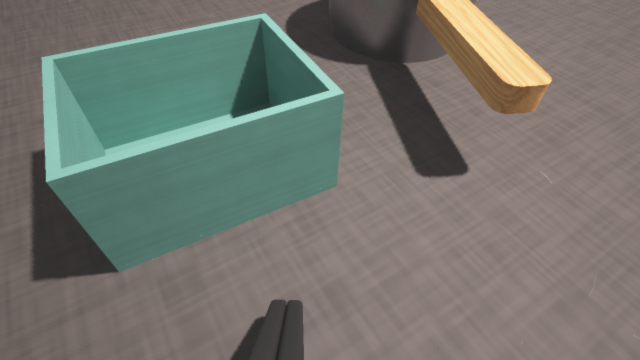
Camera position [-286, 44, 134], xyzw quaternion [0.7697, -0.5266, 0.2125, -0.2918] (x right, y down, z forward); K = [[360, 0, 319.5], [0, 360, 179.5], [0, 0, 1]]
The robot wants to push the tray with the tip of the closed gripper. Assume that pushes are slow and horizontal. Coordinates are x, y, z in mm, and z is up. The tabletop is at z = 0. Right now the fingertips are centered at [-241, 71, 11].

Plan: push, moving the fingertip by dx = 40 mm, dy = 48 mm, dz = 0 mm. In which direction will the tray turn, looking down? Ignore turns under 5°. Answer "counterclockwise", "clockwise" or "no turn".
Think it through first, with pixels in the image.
The push goes from [286, 306] to [226, 188].
In the image, it goes mostly up.
The center of mass is at [203, 136]. Projected to the push's height, it's at [208, 153].
The push's line passes through the center of mass.
Pushing up, through the center of mass, slides it with almost no turn.
Answer: no turn
